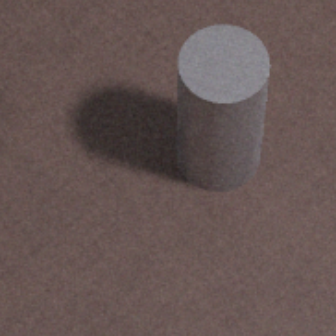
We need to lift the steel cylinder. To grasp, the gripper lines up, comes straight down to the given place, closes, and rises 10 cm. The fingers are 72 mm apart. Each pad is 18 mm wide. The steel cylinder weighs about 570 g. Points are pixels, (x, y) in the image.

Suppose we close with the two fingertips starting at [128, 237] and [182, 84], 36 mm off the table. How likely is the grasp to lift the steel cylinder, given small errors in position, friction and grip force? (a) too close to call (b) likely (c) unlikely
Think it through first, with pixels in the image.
Way in: a finger hits the steel cylinder at [206, 39].
Answer: c
